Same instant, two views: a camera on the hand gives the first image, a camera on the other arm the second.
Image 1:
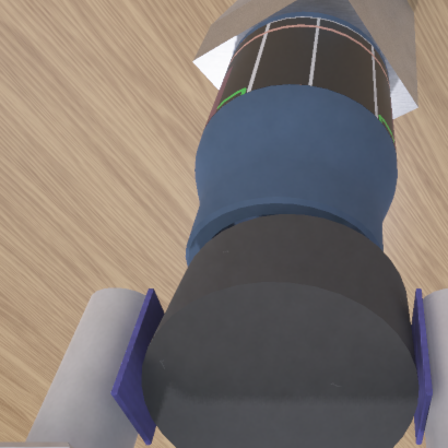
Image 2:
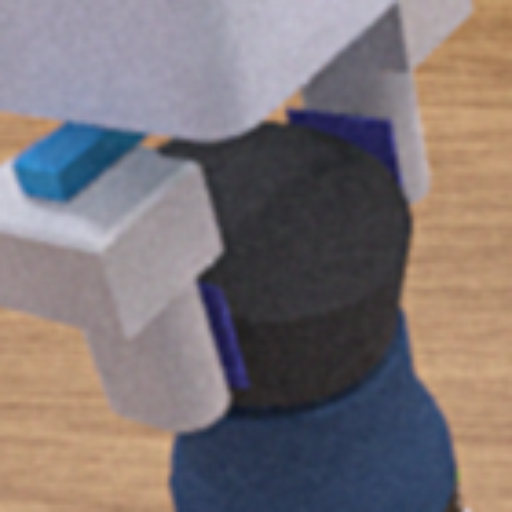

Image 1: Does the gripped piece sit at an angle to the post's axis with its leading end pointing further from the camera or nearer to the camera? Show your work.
If it were straight, the gripped piece would be seen about 58° from end-on
It's seen about 42° from end-on
Its rear end leans 58 - 42 = 16° nearer to the camera, so its leading end points further from the camera
So: Further
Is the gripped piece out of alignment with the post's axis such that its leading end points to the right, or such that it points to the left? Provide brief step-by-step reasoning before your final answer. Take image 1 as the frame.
Leading end at [294, 311]
20 mm back along its center line: [282, 385]
If it were straight, that would be at [285, 402]
The difference has a component of 4.6 px to the left
At about 5.1 px/mm, that's 4.6 / 5.1 = 0.9 mm
Its rear end leans asin(0.9 / 20) = 3° that way, so its leading end points to the right
So: Right
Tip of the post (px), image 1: [285, 269]
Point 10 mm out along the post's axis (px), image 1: [280, 305]
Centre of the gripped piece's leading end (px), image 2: [257, 301]
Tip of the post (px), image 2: [281, 338]
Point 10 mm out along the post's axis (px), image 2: [271, 297]
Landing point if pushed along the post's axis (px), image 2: [268, 346]
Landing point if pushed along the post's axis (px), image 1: [298, 271]
